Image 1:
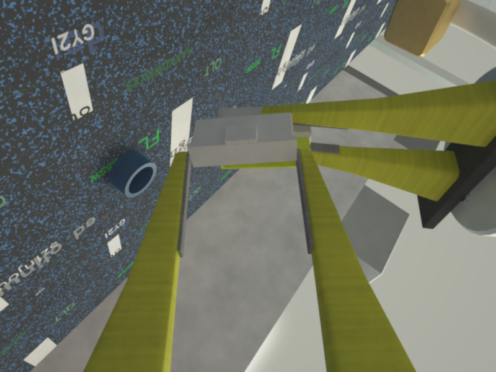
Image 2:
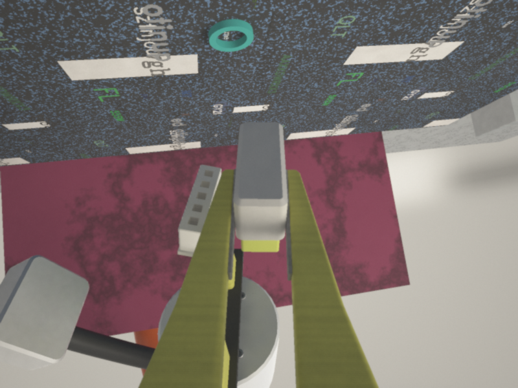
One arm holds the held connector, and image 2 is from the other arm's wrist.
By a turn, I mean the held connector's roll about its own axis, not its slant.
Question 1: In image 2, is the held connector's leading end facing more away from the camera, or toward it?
Toward
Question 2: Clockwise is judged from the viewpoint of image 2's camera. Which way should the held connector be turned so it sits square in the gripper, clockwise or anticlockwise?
Anticlockwise
